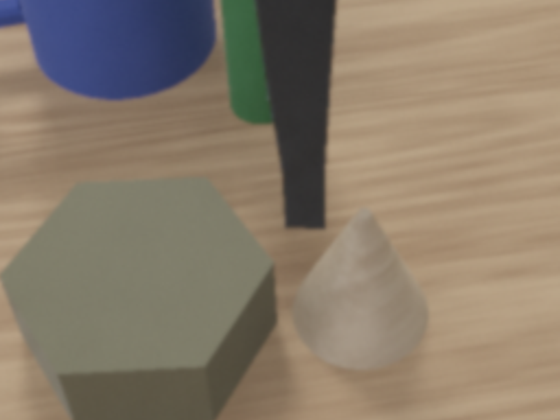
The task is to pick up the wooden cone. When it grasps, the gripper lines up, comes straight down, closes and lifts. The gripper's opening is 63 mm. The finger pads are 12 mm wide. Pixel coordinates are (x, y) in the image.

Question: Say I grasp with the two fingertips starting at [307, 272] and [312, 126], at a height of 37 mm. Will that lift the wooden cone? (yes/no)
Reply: no
